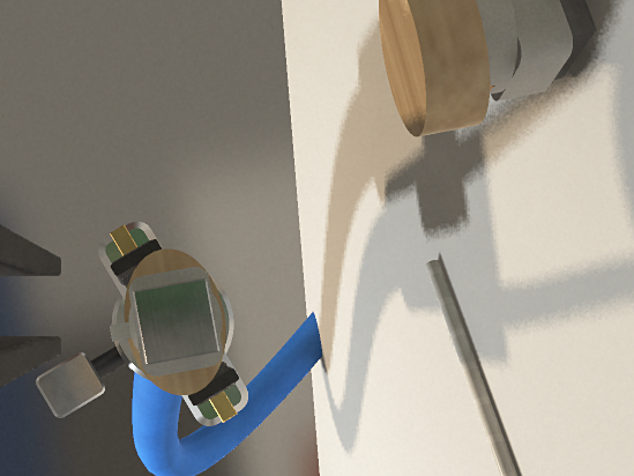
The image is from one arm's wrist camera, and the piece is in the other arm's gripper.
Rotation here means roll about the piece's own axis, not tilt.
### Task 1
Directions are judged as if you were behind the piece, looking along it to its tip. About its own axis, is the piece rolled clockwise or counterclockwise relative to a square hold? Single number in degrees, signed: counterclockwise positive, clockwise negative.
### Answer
21

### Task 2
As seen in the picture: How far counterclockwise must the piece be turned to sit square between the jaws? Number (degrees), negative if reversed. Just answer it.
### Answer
21

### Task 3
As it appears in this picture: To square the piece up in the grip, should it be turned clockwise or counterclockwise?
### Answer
counterclockwise

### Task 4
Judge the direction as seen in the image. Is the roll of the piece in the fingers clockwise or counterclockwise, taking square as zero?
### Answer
clockwise
